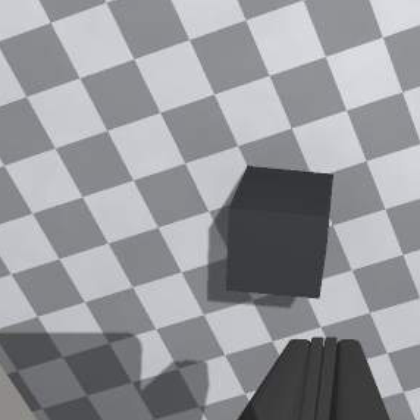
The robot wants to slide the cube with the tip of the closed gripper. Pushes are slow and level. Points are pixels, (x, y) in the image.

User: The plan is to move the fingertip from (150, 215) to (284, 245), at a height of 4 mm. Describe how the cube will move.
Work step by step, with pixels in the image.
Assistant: In the image, it goes mostly right.
The center of mass is at (281, 229). Projected to the push's height, it's at (286, 213).
The push's line passes below the center of mass.
Pushing right, below the center of mass, turns it counterclockwise.
Answer: It slides, and turns counterclockwise by about 50° (seen from above).
